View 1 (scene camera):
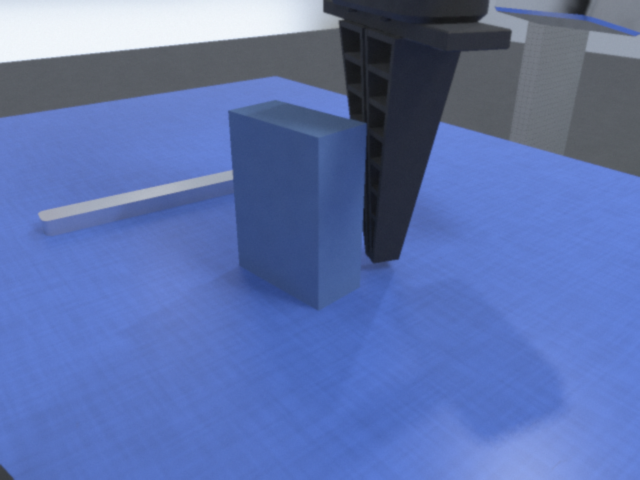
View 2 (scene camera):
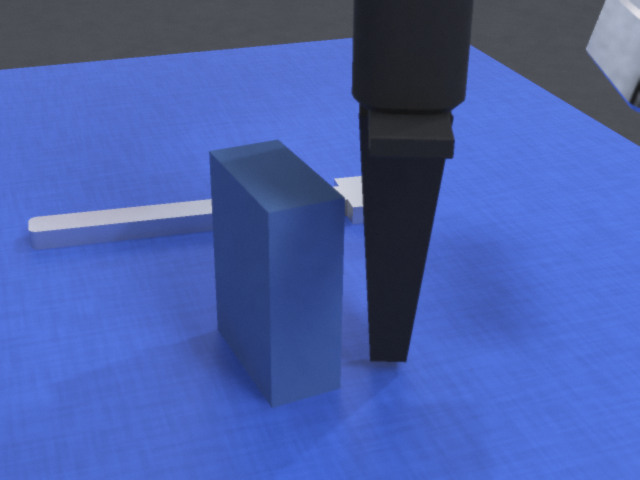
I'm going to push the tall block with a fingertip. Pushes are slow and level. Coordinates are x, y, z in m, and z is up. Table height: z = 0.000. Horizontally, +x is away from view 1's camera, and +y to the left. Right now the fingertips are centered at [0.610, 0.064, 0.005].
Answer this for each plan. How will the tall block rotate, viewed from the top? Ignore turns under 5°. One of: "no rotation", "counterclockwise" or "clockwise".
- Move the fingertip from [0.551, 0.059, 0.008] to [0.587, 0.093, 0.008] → no rotation
